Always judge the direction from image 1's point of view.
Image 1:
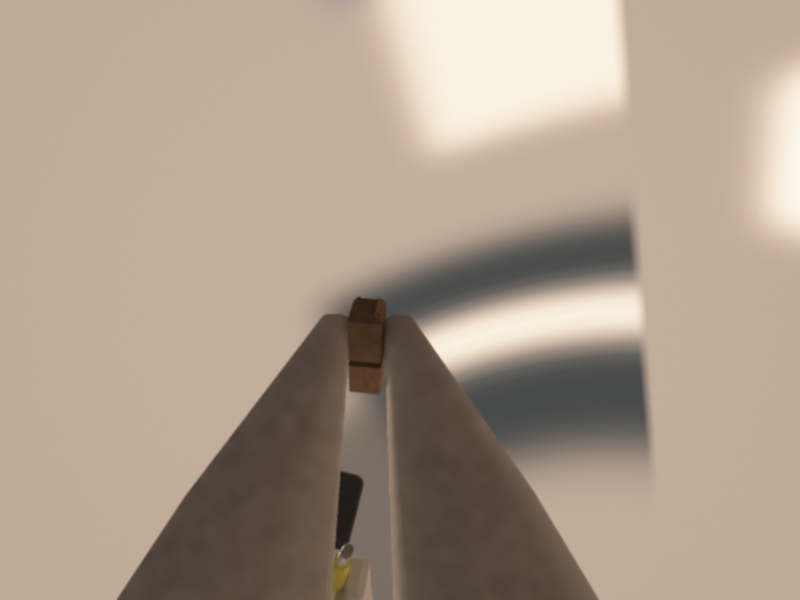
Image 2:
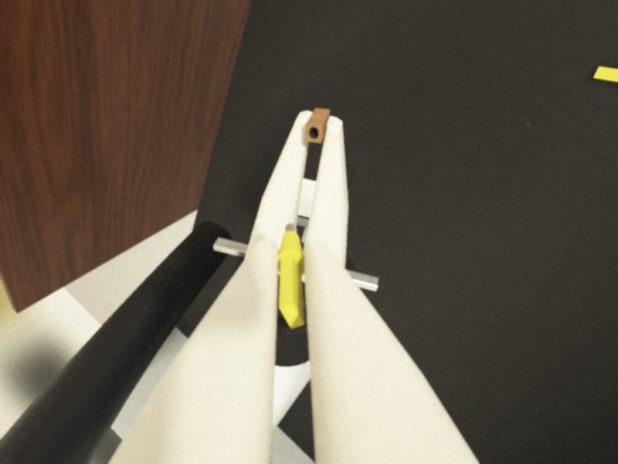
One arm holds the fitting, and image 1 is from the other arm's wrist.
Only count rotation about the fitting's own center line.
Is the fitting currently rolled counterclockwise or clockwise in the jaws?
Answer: Clockwise

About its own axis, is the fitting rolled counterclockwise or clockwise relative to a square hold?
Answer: Clockwise
